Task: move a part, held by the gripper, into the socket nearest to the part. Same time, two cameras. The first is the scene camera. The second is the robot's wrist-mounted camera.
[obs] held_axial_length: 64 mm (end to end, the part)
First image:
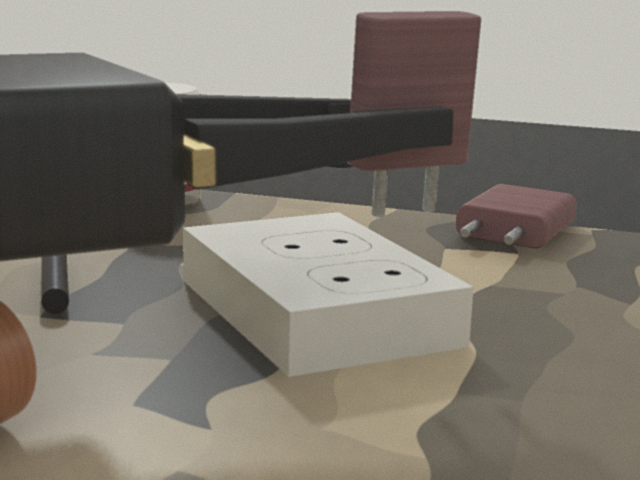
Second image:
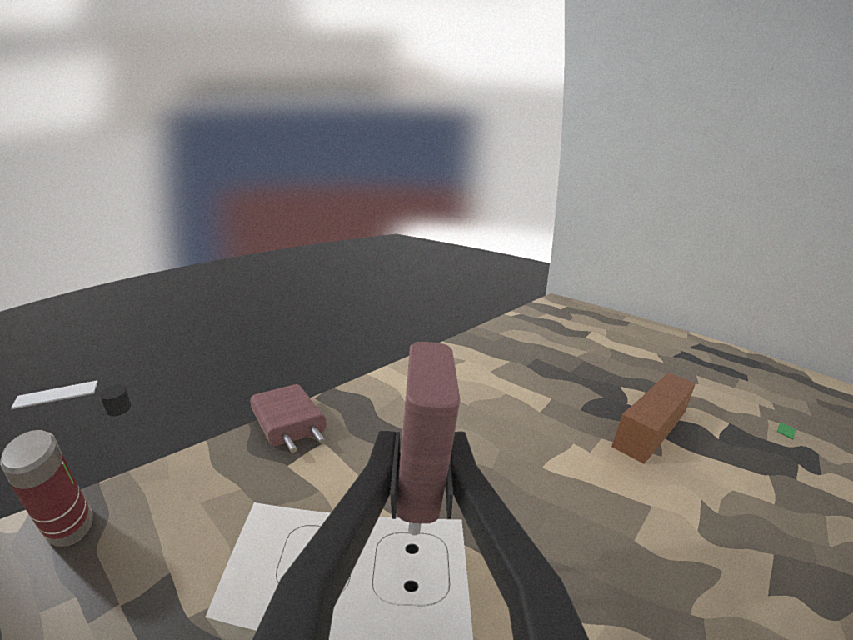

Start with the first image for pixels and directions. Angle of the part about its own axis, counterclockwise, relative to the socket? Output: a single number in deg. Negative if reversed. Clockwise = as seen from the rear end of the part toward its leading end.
0
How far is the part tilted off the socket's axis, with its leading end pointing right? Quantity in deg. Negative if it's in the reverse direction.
-1
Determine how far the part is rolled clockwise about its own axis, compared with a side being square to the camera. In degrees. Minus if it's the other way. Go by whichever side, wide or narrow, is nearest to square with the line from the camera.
-31
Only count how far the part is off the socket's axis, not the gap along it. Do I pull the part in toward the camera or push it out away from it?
Pull it in toward the camera, 5.7 mm.
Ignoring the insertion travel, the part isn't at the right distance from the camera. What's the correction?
Bring it closer to the camera.
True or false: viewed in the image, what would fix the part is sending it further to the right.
False
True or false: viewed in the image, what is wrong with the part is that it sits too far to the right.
True
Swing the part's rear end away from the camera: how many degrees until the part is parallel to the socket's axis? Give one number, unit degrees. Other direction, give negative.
3
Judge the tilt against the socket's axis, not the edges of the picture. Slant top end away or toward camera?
away
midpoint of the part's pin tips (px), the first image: (403, 213)
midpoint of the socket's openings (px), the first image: (367, 276)
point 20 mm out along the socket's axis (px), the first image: (369, 217)
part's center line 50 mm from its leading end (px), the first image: (416, 60)
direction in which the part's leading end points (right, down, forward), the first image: [-0.05, 0.94, 0.33]
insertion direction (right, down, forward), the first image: [-0.03, 0.96, 0.29]
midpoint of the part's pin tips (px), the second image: (414, 513)
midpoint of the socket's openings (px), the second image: (411, 567)
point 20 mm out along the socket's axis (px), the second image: (412, 537)
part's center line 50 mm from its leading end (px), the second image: (427, 408)
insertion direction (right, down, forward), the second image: [-0.05, 0.94, 0.35]
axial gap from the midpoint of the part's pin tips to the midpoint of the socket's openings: 20.2 mm
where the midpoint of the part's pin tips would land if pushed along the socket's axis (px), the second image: (413, 543)
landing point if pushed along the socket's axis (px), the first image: (400, 272)
